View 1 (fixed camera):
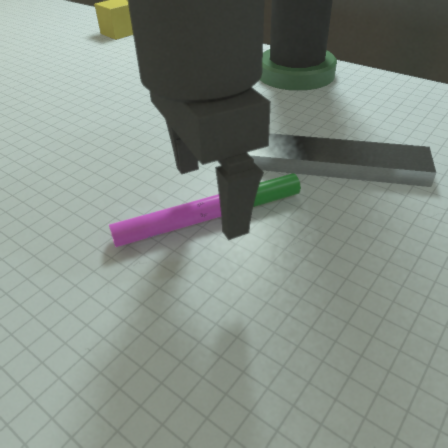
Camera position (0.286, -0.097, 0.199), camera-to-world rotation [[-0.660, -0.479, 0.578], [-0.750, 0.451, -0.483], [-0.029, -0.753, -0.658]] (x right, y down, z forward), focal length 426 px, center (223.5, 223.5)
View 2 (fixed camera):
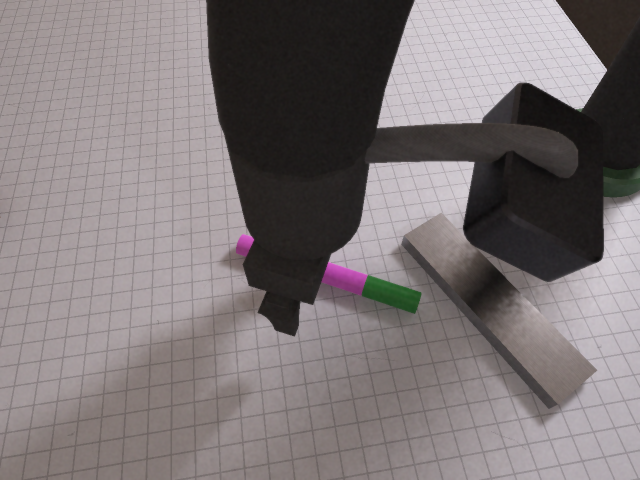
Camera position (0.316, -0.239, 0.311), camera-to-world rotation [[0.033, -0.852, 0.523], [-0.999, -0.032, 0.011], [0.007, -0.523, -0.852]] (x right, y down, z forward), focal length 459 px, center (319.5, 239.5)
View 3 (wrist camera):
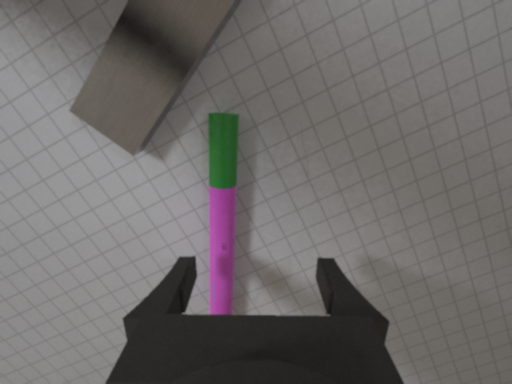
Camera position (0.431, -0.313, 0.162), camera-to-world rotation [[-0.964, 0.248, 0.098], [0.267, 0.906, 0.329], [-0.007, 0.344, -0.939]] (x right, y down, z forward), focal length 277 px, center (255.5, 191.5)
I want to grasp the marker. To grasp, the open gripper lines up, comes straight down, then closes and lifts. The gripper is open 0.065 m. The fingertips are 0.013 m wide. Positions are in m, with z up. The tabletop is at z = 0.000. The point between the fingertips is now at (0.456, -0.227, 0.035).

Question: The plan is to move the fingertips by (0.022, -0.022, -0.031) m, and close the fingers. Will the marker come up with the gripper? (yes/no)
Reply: yes

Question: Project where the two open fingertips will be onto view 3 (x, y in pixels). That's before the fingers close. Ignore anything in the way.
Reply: (161, 216) and (264, 217)

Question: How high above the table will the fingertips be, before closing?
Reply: 0.003 m

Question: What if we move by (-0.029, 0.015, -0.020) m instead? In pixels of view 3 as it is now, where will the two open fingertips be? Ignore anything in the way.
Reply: (256, 256) and (361, 257)

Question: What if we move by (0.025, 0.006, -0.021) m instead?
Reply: (169, 263) and (272, 264)

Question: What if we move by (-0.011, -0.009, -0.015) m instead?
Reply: (214, 233) and (326, 234)
